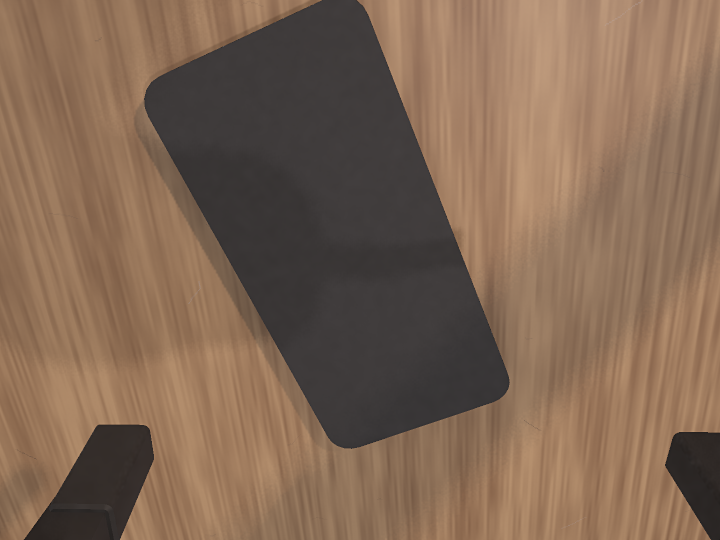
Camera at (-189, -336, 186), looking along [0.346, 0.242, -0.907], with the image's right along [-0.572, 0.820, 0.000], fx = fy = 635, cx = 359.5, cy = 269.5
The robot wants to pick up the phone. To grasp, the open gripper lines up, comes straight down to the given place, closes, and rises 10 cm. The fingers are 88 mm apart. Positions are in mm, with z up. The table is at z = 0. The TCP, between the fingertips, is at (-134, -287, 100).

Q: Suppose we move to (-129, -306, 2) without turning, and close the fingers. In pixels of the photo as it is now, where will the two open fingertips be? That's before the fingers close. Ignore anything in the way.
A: (185, 211) and (472, 215)

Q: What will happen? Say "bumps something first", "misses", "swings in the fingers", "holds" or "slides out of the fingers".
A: holds
